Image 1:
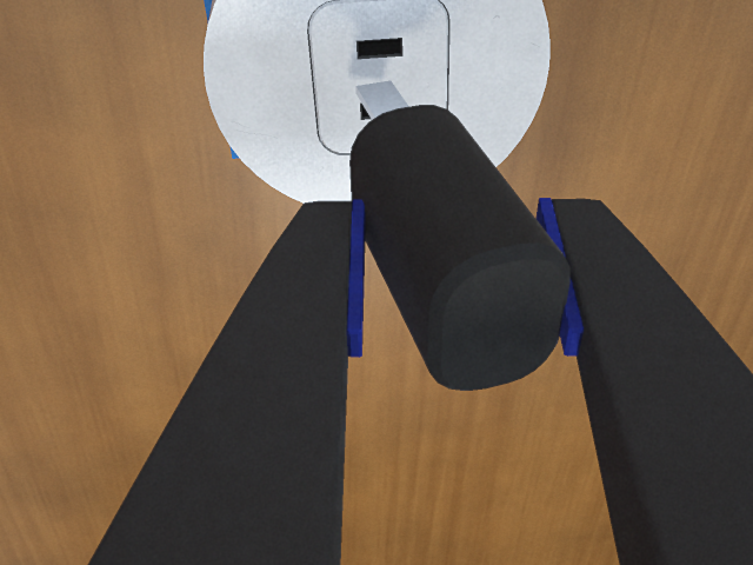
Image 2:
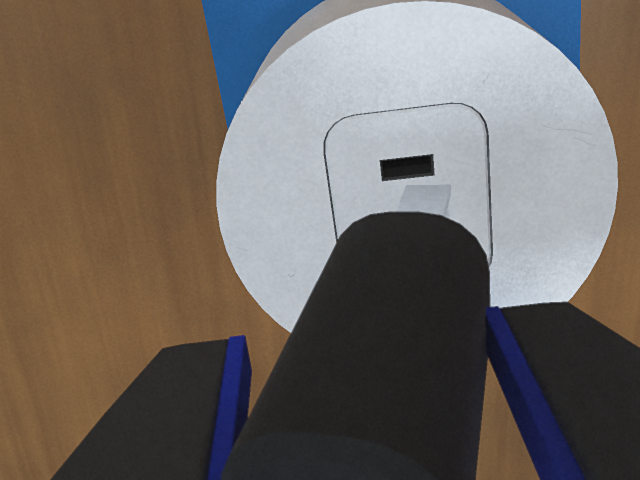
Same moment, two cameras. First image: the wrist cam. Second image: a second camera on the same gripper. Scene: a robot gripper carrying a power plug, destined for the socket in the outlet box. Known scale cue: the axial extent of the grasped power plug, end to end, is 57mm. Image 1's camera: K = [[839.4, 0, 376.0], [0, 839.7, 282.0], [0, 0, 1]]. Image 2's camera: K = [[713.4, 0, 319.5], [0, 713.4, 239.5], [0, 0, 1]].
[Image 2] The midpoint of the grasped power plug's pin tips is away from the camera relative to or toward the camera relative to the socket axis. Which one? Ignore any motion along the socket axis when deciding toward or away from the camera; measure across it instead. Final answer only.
Toward
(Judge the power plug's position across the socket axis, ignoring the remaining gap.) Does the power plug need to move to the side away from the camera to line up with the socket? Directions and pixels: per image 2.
Yes
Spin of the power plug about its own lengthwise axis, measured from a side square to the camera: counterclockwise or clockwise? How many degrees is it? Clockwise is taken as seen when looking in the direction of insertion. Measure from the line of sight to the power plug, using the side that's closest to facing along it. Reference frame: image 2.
Counterclockwise, 16 degrees
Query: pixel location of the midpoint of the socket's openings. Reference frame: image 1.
(380, 80)
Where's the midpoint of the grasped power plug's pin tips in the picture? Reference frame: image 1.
(373, 118)
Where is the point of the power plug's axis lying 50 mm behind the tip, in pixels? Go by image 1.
(480, 292)
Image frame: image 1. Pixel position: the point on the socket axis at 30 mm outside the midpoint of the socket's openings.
(395, 168)
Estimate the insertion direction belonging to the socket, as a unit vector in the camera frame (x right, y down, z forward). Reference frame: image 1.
[-0.07, -0.66, 0.75]
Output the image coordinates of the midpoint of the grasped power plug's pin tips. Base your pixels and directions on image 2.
(430, 228)
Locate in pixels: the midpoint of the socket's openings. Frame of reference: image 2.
(410, 204)
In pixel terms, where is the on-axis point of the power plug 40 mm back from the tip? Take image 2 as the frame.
(378, 413)
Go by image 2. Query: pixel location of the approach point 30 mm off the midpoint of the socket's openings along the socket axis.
(426, 300)
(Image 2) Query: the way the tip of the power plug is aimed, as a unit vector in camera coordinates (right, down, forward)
[0.26, -0.47, 0.84]
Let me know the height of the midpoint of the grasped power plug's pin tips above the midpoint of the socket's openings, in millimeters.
12 mm
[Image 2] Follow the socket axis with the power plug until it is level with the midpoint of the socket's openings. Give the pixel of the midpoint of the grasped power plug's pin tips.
(424, 196)
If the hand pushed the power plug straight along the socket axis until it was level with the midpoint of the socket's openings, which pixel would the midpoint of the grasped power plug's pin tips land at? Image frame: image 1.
(369, 86)
